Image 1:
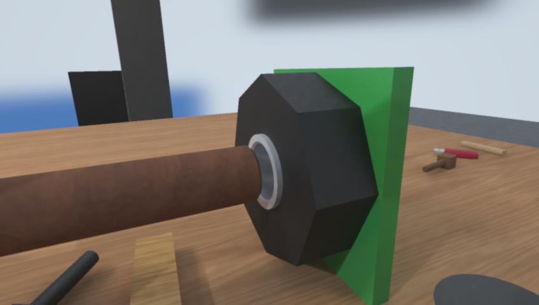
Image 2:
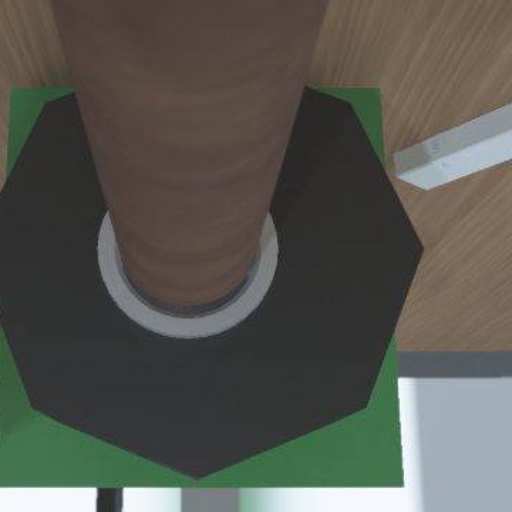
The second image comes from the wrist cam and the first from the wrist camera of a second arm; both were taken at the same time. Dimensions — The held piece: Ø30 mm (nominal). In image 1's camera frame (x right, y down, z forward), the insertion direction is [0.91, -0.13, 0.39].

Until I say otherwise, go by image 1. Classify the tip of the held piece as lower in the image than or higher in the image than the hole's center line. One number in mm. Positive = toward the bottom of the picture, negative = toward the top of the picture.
-0.3

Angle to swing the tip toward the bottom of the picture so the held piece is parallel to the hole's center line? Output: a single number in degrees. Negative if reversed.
0.1
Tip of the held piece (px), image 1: (252, 172)
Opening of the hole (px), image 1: (260, 171)
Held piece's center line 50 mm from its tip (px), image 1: (152, 190)
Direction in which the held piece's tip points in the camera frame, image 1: [0.91, -0.14, 0.39]
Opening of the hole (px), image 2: (187, 247)
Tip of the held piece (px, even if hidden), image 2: (187, 241)
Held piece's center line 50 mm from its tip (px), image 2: (188, 128)
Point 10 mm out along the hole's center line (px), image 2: (188, 231)
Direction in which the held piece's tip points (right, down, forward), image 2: [0.00, 0.20, 0.98]
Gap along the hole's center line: 4.8 mm
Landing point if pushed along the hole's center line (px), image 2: (187, 248)
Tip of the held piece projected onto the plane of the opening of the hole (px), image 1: (260, 171)
